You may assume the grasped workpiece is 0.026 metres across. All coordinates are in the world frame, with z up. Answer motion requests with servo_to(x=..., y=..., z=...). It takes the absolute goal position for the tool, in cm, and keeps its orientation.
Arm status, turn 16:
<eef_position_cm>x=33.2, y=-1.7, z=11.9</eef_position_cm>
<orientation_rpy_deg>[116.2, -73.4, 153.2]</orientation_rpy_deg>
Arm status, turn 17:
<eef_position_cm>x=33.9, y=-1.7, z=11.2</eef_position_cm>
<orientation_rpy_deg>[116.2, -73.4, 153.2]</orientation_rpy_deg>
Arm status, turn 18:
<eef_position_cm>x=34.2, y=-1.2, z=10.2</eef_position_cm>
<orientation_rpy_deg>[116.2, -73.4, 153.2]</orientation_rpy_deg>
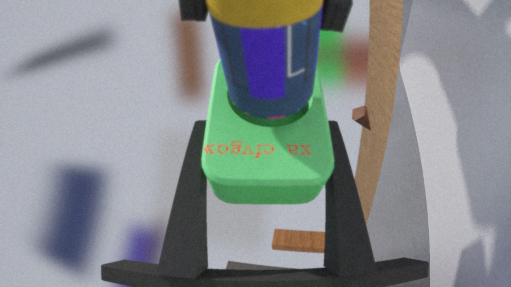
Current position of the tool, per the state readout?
x=34.2, y=-1.2, z=10.2
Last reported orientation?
[116.2, -73.4, 153.2]
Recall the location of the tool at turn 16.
x=33.2, y=-1.7, z=11.9
